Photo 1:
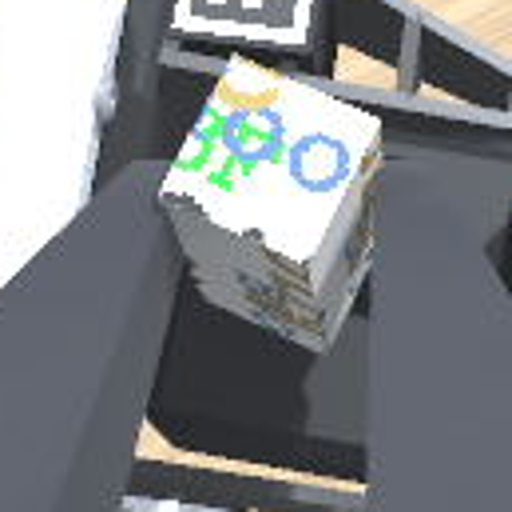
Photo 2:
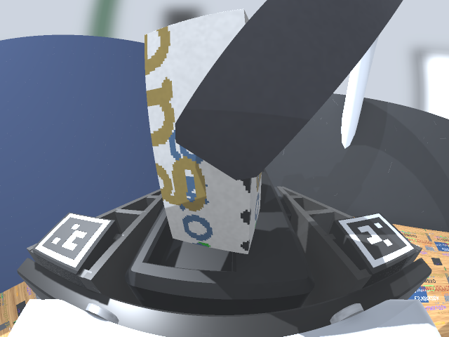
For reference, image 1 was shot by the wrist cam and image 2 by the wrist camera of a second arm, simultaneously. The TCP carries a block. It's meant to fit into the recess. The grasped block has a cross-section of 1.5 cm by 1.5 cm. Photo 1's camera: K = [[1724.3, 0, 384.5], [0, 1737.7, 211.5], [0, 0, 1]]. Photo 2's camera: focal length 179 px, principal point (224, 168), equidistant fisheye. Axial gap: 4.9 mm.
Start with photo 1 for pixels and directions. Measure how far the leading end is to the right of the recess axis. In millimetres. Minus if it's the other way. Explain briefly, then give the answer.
Leading end at (294, 266), recess at (308, 224)
Gap along the axis ≈ 4.9 mm
Pushed straight in, it lands at (296, 276)
Its miss has a component of 11.5 px to the left
Scale that way ≈ 8.85 px/mm
Offset = 11.5 / 8.85 = 1.3 mm
Final answer: -1.3
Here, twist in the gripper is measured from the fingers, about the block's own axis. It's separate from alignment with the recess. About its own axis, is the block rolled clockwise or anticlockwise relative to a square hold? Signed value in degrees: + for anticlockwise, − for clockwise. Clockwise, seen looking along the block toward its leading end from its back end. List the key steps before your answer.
Across its leading end, its midline runs from (233, 238) to (355, 295)
Square in the fingers, that would run from (226, 266) to (362, 266)
So it's rolled about 25° clockwise
Final answer: -25
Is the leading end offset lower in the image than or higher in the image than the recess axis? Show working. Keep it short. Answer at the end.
Leading end at (294, 266), recess at (308, 224)
Gap along the axis ≈ 4.9 mm
Pushed straight in, it lands at (296, 276)
Its miss has a component of 51.7 px toward the bottom of the picture
Scale that way ≈ 8.68 px/mm
Offset = 51.7 / 8.68 = 6.0 mm
Final answer: lower
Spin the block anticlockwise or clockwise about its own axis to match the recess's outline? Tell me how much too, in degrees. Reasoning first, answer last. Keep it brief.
Across its leading end, its midline runs from (233, 238) to (355, 295)
Matched to the recess, that would run from (227, 254) to (361, 278)
So it's rolled about 15° clockwise
Final answer: 15° anticlockwise
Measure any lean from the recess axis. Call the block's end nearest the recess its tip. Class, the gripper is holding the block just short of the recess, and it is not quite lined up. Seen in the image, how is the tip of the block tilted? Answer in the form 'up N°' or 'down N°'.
down 3°
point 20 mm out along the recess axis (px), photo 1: (300, 176)
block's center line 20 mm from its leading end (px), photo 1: (281, 212)
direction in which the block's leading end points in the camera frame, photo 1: [0.01, 0.30, 0.95]
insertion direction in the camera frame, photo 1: [0.00, 0.25, 0.97]
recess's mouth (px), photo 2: (194, 237)
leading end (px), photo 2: (220, 223)
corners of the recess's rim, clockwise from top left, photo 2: (169, 214), (232, 217), (232, 269), (146, 260)
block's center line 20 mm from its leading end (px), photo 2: (213, 127)
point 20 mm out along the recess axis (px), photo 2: (186, 153)
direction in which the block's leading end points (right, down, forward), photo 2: [0.05, 0.93, 0.36]
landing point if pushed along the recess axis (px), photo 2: (220, 239)
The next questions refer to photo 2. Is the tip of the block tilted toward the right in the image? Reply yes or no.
yes
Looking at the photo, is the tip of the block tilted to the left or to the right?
To the right.
